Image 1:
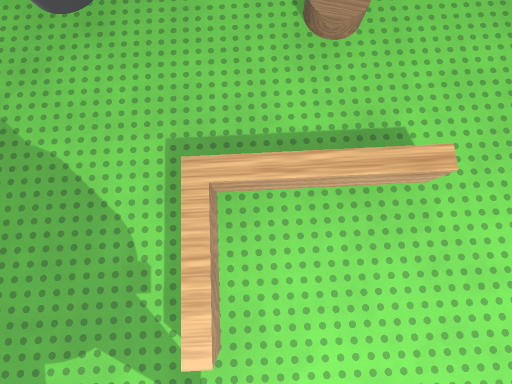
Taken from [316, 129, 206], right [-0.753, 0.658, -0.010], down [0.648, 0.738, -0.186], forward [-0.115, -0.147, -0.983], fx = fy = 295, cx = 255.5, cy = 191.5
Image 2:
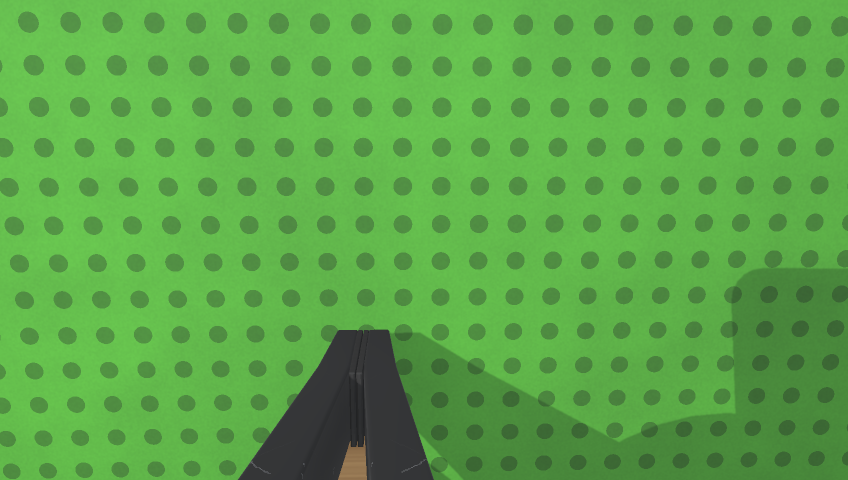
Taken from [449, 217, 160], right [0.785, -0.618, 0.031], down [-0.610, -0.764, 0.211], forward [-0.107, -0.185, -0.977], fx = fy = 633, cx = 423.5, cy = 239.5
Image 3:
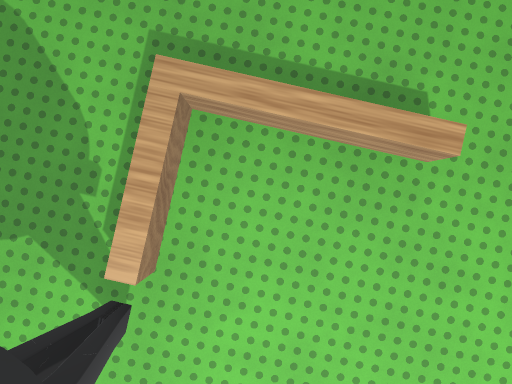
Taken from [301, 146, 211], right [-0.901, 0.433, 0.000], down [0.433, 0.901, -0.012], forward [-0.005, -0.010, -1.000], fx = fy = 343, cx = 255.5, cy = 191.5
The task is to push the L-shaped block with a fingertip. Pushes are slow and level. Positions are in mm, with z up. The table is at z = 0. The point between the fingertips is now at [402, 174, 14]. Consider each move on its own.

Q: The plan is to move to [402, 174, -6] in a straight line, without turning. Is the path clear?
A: No.

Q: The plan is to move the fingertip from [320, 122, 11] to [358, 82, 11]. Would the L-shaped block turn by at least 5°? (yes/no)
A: yes

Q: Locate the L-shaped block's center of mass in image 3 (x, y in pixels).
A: [245, 140]

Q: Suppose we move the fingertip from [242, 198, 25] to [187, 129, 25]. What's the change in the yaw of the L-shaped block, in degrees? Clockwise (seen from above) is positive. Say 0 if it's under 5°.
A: -21

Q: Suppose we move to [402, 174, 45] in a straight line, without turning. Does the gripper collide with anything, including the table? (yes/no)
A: no

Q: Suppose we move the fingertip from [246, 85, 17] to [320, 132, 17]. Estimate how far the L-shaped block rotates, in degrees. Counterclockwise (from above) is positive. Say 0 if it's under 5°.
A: 0

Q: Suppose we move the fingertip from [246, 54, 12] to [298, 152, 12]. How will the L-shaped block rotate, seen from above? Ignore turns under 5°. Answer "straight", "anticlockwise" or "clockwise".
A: clockwise

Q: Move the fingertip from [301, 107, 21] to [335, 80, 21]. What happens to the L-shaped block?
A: It slides along with almost no turn.

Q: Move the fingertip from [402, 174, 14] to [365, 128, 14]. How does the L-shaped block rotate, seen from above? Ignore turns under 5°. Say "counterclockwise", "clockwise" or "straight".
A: clockwise

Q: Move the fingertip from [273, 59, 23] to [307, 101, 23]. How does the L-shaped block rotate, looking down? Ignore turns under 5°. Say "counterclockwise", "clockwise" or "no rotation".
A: counterclockwise

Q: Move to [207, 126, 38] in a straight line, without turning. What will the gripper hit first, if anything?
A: The L-shaped block

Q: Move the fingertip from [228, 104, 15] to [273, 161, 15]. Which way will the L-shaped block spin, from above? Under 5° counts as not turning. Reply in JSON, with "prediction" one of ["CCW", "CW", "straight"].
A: {"prediction": "CW"}

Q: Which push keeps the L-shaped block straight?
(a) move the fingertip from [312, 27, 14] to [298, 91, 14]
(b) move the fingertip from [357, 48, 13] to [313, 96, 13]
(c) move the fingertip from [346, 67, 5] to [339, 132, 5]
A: (b)

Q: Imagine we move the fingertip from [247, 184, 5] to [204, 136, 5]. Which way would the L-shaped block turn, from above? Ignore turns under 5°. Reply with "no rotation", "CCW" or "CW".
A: CCW
